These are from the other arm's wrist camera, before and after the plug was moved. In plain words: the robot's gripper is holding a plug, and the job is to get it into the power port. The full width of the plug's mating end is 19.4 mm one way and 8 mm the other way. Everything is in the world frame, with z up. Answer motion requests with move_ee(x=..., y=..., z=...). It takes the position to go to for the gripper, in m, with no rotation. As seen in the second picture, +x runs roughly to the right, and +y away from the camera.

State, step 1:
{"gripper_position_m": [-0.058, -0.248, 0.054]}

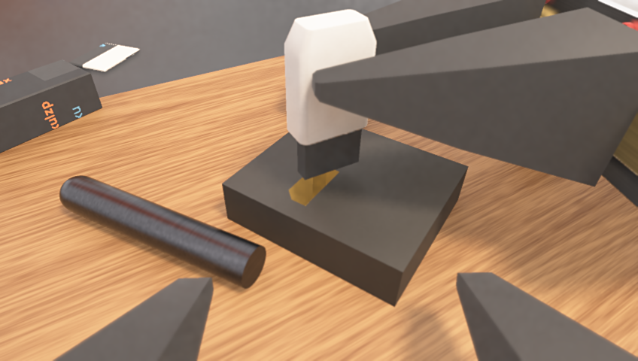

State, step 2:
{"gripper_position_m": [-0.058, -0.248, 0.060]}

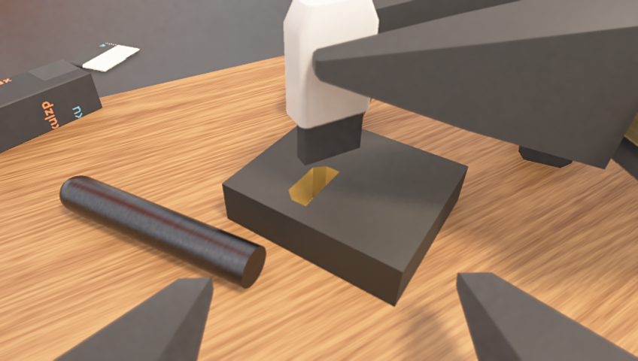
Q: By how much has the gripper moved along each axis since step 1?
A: [0.000, 0.000, 0.006]
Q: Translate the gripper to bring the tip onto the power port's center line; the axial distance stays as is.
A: move_ee(x=-0.062, y=-0.252, z=0.060)
